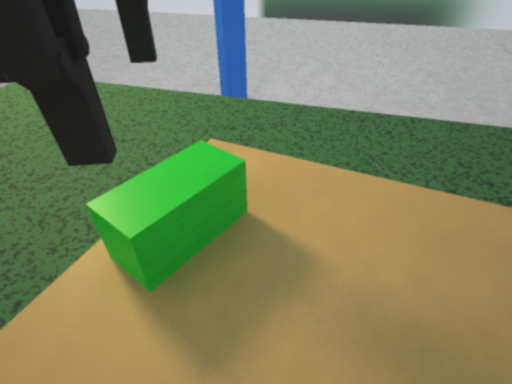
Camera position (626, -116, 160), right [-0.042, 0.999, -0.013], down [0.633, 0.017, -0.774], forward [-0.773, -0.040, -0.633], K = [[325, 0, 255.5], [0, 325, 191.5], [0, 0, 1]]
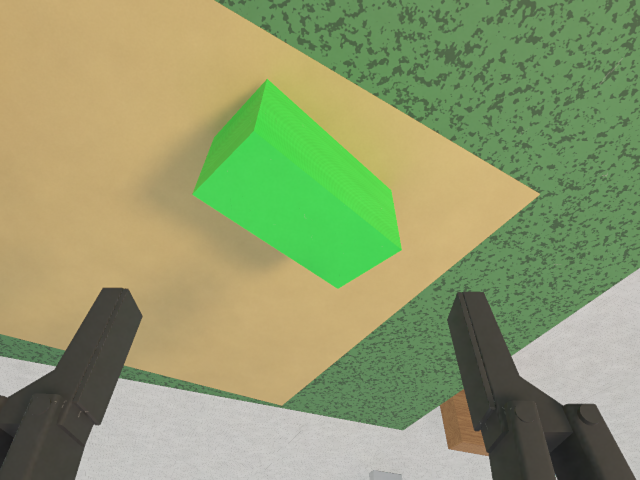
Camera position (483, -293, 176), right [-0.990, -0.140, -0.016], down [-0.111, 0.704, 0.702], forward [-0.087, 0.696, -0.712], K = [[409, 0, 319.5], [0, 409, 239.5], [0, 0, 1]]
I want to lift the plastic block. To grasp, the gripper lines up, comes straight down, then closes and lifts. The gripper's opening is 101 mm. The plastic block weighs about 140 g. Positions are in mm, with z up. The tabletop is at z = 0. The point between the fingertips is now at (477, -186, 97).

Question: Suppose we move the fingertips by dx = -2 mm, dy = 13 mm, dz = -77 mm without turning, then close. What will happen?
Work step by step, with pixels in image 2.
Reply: Open fingertips: (199, 187) and (411, 189)
Their height above the table: 20 mm
Way in: clear.
The fingers overlap it by 25 mm from their tips.
Width at the pads: 72 mm
Once gripped, the pads press on it about 15° from head-on.
Weight: about 140 g
Center of mass: (305, 192), 1 mm horizontally from the middle of where it's gripped
The pads can hold that.
Answer: It's held firmly, and lifts cleanly.

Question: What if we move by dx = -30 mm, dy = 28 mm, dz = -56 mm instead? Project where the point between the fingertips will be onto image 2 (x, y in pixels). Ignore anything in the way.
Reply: (358, 249)

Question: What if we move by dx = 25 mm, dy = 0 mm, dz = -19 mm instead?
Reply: (224, 253)

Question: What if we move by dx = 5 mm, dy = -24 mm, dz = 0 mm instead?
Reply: (284, 250)

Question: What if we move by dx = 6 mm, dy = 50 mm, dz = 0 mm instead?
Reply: (266, 375)

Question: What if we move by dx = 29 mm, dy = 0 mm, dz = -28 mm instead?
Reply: (217, 233)

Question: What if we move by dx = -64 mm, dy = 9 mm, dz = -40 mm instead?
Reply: (449, 253)

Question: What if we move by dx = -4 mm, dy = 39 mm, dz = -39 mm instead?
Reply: (300, 285)

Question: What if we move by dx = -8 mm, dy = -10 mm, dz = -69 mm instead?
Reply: (324, 160)
